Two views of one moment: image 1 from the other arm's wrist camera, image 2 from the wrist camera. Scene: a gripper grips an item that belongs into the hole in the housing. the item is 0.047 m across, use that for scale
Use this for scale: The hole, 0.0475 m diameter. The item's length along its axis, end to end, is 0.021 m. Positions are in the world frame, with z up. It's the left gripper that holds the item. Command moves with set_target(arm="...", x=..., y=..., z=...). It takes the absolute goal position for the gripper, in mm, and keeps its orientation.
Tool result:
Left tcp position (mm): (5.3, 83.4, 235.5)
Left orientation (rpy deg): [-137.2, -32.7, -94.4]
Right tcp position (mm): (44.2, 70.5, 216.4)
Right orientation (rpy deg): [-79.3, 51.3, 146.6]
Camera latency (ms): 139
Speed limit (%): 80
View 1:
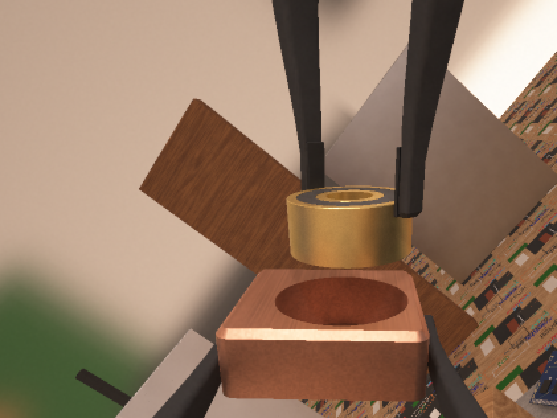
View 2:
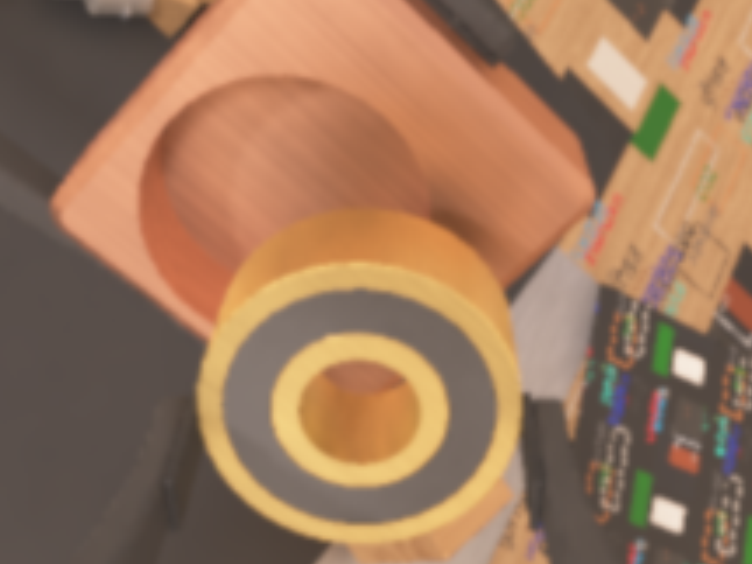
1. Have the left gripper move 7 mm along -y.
set_target(arm="left", x=5.3, y=76.4, z=235.5)
